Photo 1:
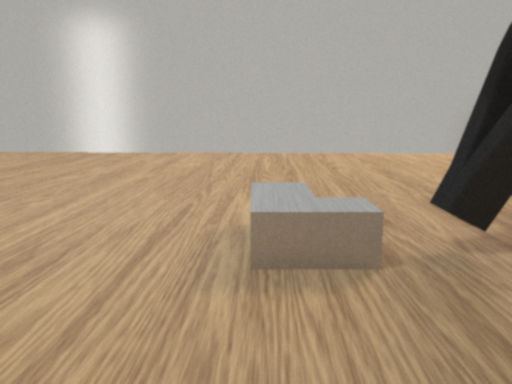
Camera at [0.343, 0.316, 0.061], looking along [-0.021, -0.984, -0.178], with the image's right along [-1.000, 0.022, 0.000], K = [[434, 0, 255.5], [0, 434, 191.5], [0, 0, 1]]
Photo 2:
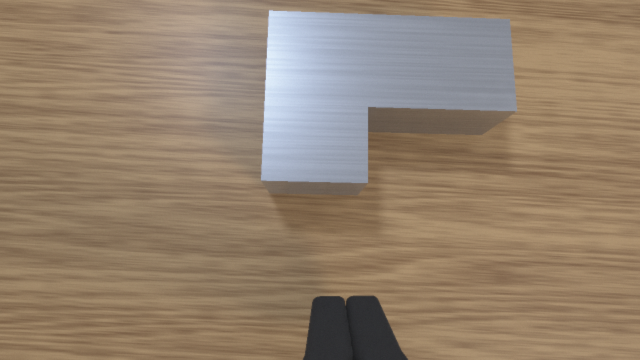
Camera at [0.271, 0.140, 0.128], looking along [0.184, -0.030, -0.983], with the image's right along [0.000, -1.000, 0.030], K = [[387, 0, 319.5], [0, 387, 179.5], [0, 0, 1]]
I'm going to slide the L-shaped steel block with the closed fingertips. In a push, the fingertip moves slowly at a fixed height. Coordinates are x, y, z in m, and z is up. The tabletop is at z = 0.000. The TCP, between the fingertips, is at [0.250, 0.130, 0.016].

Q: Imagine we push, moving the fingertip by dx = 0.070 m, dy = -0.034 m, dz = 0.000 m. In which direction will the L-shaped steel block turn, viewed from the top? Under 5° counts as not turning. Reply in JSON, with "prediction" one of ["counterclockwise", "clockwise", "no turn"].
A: {"prediction": "counterclockwise"}
